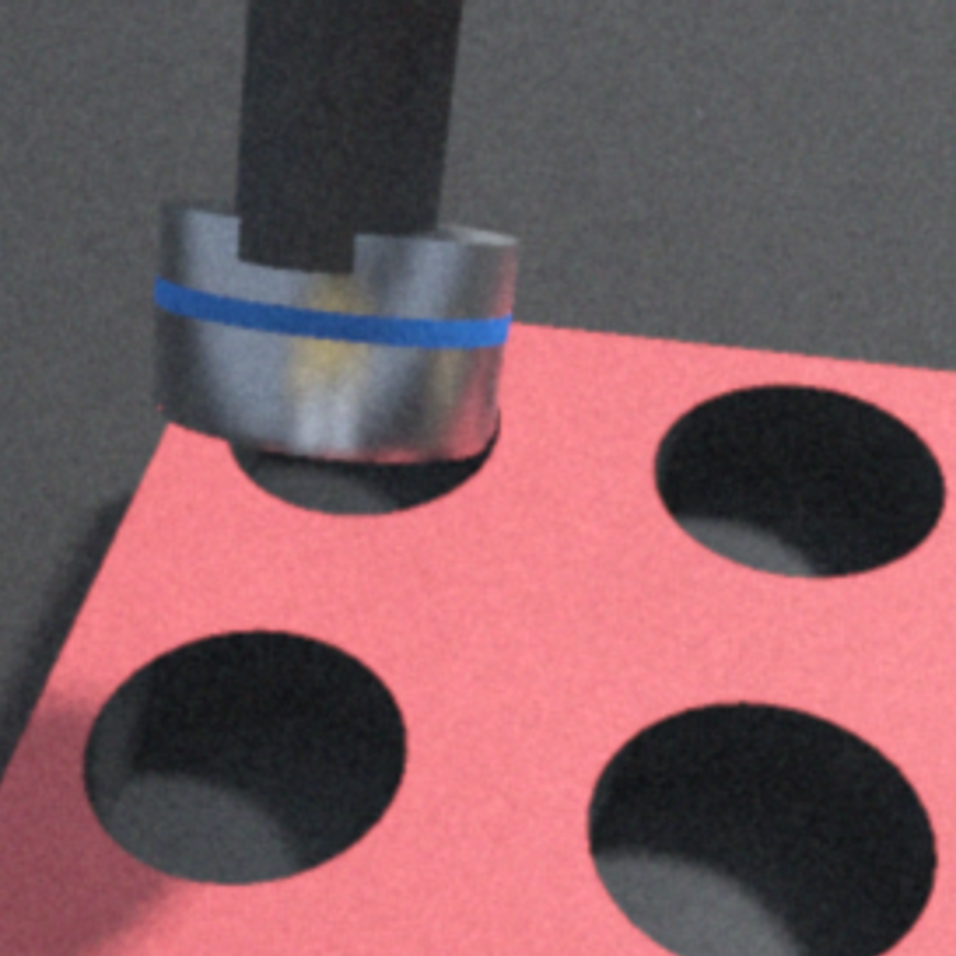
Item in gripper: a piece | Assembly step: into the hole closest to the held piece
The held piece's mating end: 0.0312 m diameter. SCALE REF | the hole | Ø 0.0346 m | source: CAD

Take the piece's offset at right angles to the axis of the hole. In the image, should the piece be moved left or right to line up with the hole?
Left

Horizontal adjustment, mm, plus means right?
-11.5 mm

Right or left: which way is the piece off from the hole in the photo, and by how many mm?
Right, 11.5 mm

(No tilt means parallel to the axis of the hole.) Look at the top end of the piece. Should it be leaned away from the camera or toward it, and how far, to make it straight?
Toward the camera, 29 degrees

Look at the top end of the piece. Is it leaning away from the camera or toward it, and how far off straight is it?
Away from the camera, 29 degrees

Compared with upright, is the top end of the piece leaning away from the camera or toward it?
away

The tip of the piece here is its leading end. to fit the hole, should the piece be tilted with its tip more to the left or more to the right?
right

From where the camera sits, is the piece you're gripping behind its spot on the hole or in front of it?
Behind

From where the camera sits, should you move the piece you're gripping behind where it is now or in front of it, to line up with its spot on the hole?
In front
